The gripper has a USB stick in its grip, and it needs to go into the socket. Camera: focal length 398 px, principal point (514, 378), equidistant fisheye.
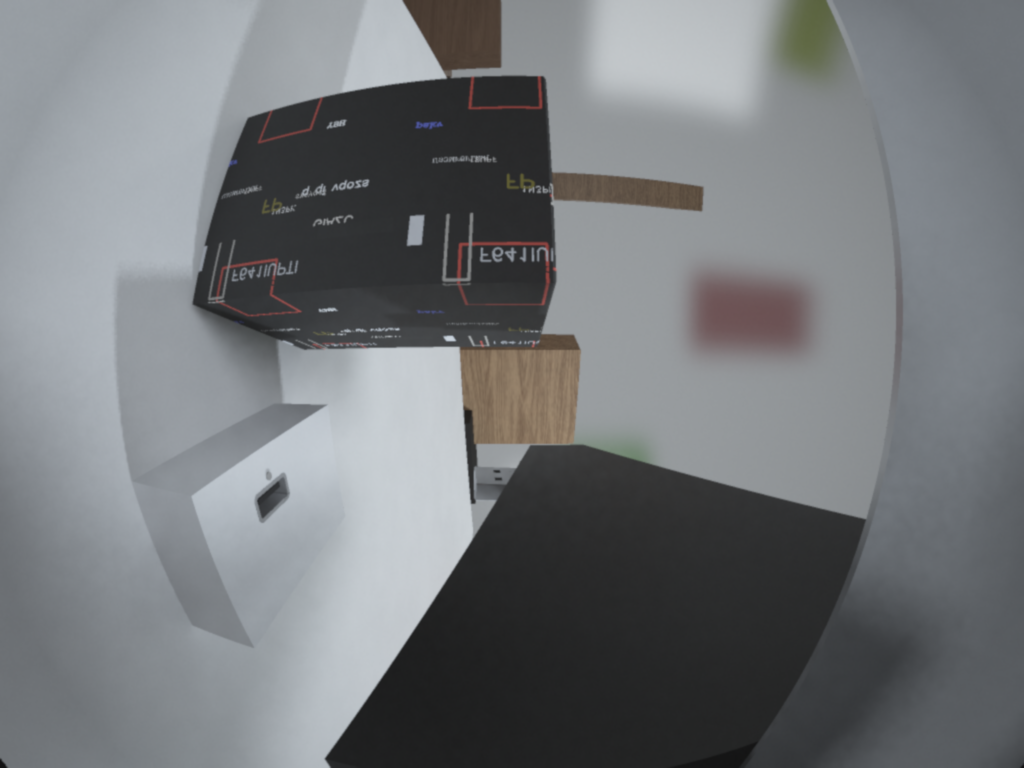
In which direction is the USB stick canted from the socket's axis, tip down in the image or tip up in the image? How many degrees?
1° up

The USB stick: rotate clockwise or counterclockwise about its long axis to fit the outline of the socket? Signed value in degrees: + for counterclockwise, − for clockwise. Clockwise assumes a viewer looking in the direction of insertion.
4

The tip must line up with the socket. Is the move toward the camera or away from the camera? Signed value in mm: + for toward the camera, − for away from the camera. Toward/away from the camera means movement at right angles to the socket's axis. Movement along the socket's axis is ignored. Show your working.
Tip at (474, 482), socket at (273, 496)
Gap along the axis ≈ 45.3 mm
Pushed straight in, it lands at (312, 473)
Its miss has a component of 37.7 px away from the camera
Scale that way ≈ 1.97 px/mm
Offset = 37.7 / 1.97 = 19.1 mm
Answer: 19.1

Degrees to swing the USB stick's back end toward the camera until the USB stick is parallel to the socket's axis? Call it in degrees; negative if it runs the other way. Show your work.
If it were straight, the USB stick would be seen about 84° from end-on
It's seen about 92° from end-on
Its back end leans 92 - 84 = 8° away from the camera, so its tip points toward the camera
Answer: 8

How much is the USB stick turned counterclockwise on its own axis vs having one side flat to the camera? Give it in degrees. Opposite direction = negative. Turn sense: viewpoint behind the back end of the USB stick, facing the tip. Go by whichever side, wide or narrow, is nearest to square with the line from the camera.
23
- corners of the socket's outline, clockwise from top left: (256, 499), (283, 475), (287, 494), (261, 519)
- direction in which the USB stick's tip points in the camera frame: [-0.99, -0.06, -0.13]
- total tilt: 8°
